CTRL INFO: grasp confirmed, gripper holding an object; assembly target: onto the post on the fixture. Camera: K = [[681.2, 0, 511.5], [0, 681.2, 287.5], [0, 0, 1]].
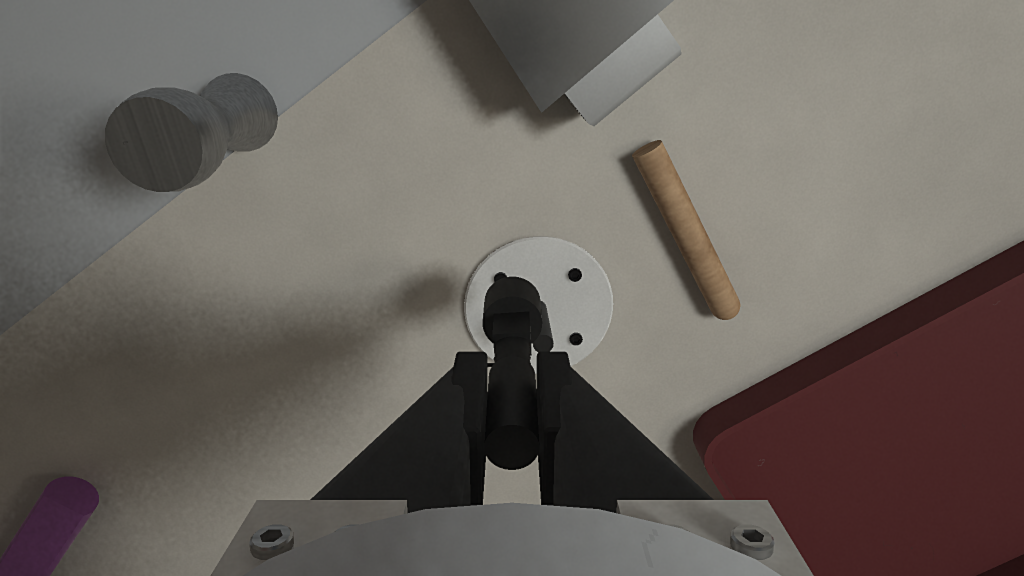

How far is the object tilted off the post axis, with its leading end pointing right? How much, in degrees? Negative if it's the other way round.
+2

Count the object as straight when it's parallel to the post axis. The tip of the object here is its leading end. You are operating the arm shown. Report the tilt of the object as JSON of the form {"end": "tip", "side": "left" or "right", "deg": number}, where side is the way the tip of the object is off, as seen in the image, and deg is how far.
{"end": "tip", "side": "right", "deg": 2}

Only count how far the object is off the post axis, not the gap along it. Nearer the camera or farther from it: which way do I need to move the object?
Farther from it.

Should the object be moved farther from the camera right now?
Yes

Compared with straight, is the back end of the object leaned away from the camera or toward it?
Away from the camera

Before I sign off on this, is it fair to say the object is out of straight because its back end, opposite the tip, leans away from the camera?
Yes
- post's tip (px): (543, 344)
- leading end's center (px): (512, 301)
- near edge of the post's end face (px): (542, 334)
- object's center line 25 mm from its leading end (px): (512, 347)
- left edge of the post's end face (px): (532, 345)
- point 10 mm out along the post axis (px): (546, 360)
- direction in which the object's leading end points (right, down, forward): [0.00, -0.41, 0.91]
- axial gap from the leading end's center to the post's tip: 7.0 mm
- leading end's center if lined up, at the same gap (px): (545, 355)
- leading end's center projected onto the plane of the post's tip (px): (511, 291)
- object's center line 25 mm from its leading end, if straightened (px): (516, 343)
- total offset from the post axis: 18.5 mm
